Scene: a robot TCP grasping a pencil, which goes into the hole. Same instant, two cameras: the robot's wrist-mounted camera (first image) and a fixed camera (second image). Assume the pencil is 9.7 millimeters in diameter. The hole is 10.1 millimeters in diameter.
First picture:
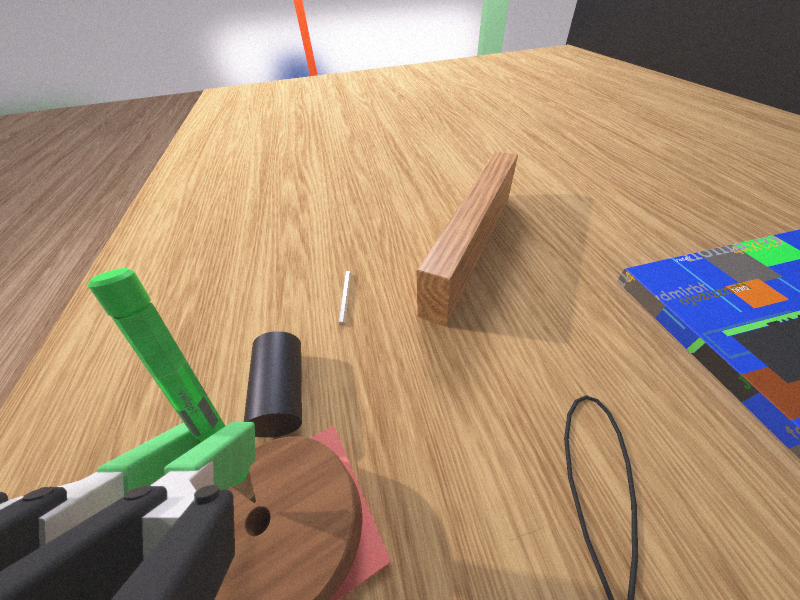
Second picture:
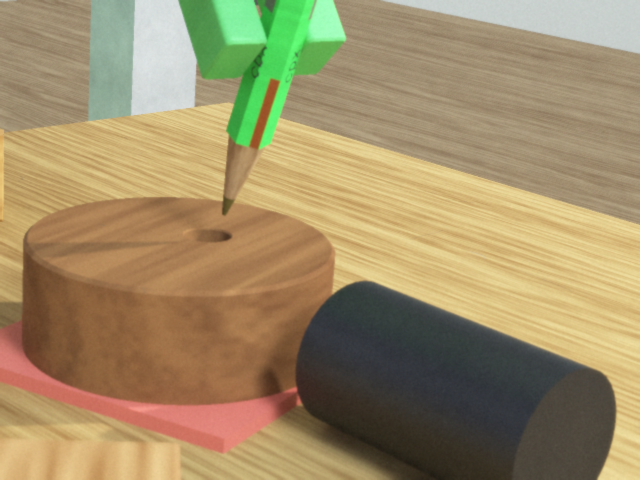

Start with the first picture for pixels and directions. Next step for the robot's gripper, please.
Tilt the pencil's back end 15.5° toward the bottom of the picture and 10.3° to the near side, pivoting on its leading end. Move the pencil 5.3 mm toward the bottom of the picture and 2.4 mm to the near side. Then push it straight in.
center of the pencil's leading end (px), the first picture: (254, 501)
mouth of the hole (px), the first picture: (257, 521)
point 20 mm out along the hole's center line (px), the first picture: (236, 512)
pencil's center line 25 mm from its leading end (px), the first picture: (231, 465)
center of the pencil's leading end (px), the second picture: (223, 214)
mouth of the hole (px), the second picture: (207, 234)
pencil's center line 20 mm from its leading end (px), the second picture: (249, 134)
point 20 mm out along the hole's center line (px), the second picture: (212, 145)
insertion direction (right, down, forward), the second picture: [-0.07, 0.95, 0.30]
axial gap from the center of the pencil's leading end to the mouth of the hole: 6.3 mm
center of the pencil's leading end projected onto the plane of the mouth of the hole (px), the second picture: (222, 242)
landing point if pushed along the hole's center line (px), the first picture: (260, 504)
